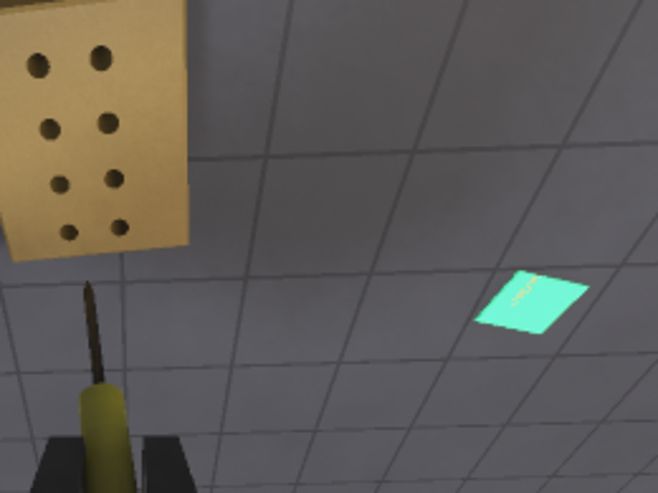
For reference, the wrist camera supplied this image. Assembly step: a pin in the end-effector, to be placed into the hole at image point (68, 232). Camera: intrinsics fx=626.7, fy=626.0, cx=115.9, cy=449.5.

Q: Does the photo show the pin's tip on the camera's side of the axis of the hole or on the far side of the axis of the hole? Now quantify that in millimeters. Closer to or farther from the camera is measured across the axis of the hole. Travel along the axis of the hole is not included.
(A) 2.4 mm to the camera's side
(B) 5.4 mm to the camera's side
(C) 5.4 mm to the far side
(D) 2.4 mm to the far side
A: B
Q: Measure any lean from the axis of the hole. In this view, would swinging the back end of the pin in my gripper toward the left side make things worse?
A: No
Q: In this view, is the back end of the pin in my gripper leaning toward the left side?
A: No
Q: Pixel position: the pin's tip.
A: (87, 281)
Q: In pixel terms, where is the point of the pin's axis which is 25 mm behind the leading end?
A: (97, 364)
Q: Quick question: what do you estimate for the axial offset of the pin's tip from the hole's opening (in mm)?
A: 25.6
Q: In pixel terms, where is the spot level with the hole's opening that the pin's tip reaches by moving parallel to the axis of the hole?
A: (88, 213)
